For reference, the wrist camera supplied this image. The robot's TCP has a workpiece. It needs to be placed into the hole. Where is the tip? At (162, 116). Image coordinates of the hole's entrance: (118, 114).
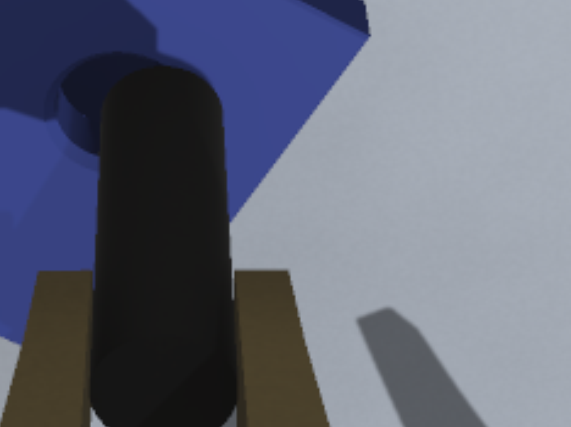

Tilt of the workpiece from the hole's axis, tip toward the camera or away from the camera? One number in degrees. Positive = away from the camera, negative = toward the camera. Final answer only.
-1
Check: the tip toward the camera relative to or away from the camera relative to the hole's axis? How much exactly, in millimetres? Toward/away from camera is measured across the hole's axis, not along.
Toward, 1.0 mm
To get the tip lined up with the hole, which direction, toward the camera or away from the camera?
Away
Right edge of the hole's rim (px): (182, 116)
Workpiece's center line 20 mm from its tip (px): (163, 257)
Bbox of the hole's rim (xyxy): [54, 61, 182, 165]
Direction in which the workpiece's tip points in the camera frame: [0.00, -0.43, 0.90]
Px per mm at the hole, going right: 10.2
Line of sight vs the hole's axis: 37°
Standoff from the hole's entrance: 1.4 mm
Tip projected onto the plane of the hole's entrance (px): (162, 107)
